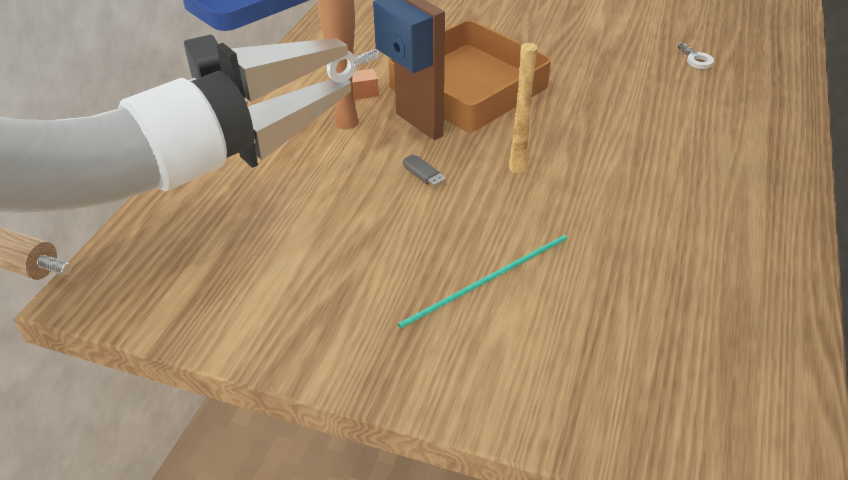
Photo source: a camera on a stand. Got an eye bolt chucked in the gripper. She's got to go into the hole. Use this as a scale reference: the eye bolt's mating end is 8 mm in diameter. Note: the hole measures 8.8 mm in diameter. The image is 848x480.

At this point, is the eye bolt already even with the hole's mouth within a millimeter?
No
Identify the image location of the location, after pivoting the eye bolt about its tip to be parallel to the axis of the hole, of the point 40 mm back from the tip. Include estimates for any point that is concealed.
[337, 69]
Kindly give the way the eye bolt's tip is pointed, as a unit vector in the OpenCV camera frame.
[0.78, -0.41, 0.47]
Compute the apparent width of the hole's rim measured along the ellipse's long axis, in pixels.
11 px
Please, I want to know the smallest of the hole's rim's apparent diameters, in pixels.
5 px
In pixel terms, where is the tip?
[376, 53]
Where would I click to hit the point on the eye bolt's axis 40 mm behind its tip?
[336, 68]
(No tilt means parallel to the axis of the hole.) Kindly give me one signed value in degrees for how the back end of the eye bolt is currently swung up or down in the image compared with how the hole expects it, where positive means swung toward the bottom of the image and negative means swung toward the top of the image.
-2°
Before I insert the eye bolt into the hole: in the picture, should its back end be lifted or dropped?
Dropped
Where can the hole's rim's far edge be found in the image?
[394, 48]
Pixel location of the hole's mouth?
[396, 47]
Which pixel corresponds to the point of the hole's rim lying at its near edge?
[399, 46]
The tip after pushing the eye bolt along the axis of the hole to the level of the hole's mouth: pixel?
[394, 46]
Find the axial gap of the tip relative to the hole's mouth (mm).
19 mm
